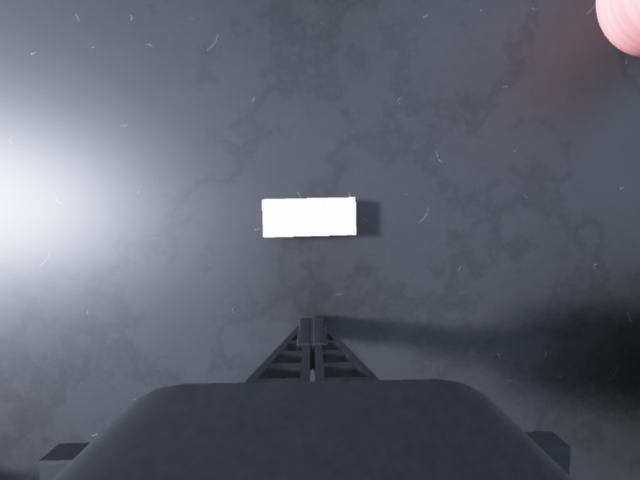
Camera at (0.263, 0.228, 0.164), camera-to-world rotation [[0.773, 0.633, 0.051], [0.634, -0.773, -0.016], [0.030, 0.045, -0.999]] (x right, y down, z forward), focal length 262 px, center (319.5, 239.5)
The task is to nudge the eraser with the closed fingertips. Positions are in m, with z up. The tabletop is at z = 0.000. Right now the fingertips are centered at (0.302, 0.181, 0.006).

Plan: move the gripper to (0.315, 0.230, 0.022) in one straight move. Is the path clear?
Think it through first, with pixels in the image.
Path of the gripper's tip: (312, 328) to (386, 286)
Height above the table: 0.006 m to 0.022 m
Nothing is in the way.
Answer: Yes

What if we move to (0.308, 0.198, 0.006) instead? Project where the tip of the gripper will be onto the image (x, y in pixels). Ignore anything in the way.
(337, 313)
